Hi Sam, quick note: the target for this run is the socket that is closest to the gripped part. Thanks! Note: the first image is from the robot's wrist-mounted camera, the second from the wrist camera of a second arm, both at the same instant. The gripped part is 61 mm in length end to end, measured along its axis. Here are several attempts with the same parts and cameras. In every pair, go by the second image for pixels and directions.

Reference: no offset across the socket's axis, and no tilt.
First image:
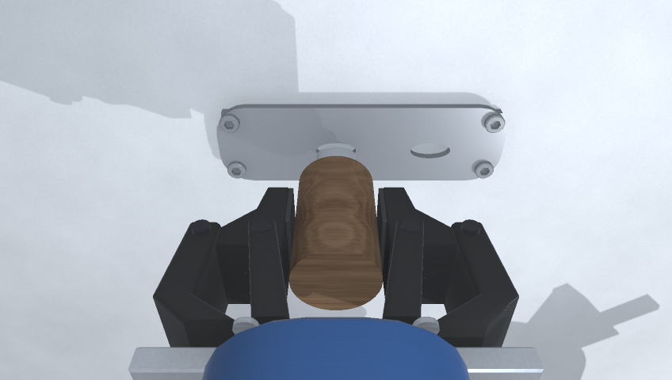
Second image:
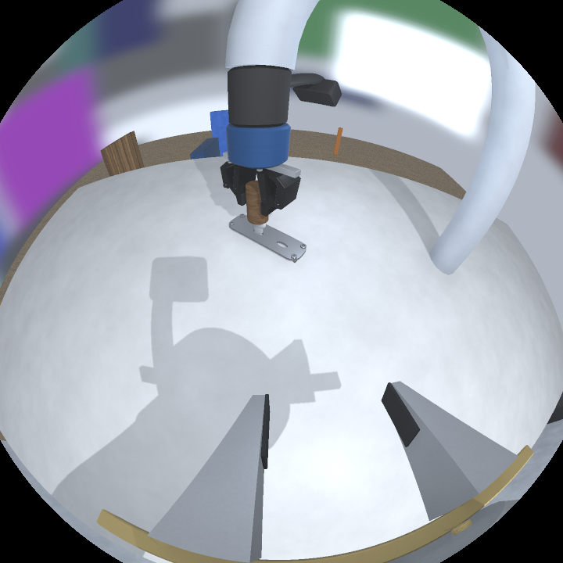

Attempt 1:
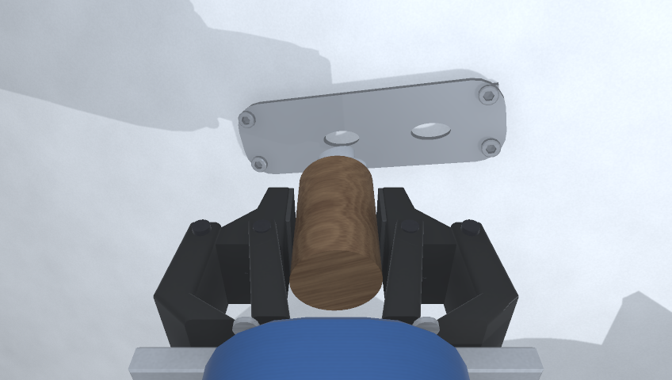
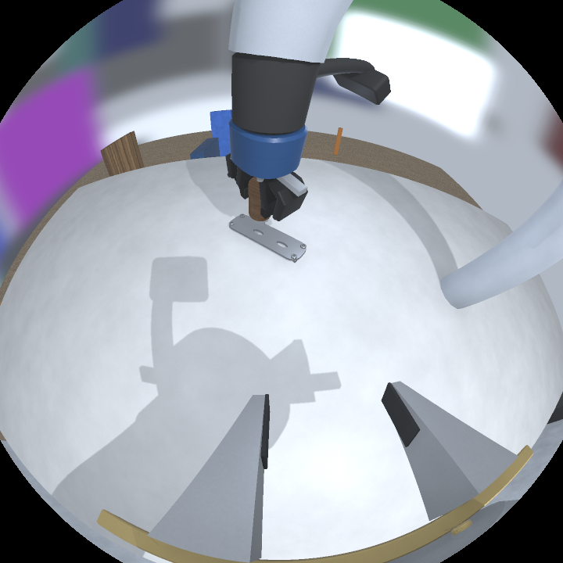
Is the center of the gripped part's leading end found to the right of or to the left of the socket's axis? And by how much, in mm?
1.5 mm right
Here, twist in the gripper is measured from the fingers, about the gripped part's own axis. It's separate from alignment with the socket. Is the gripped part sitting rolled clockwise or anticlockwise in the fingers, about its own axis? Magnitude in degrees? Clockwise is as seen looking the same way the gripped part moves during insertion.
19° anticlockwise
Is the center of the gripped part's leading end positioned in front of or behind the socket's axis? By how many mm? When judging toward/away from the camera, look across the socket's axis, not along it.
0.9 mm in front
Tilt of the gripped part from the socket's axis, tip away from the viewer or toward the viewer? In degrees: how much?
16° away
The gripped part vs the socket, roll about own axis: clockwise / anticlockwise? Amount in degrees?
7° anticlockwise

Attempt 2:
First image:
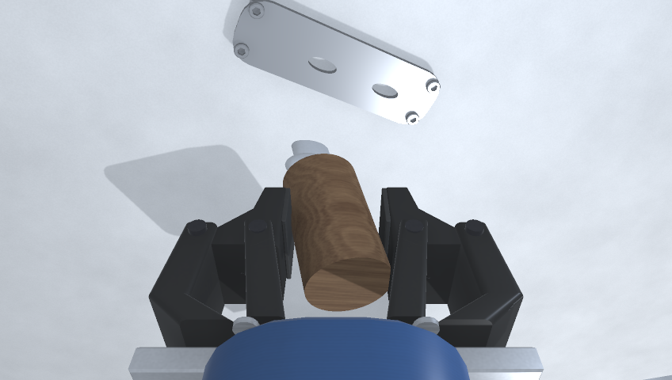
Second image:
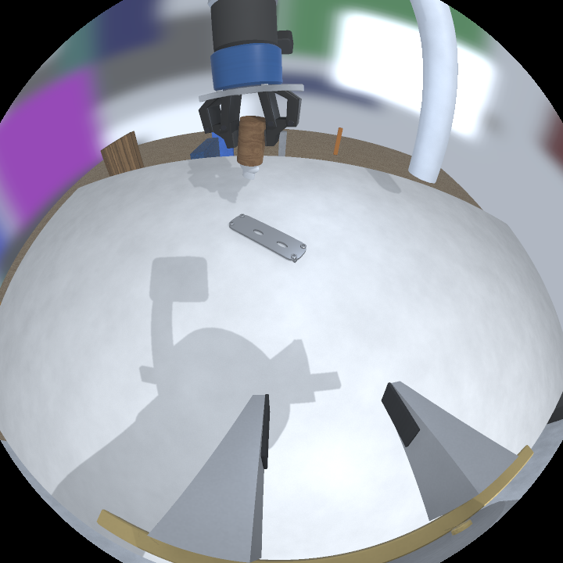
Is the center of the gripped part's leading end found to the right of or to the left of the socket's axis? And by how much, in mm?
8.6 mm left
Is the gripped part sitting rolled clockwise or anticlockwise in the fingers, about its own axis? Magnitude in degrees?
21° clockwise
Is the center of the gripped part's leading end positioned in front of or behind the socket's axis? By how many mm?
4.6 mm behind
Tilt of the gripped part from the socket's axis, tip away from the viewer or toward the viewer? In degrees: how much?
5° away
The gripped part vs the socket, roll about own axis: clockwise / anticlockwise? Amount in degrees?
6° anticlockwise
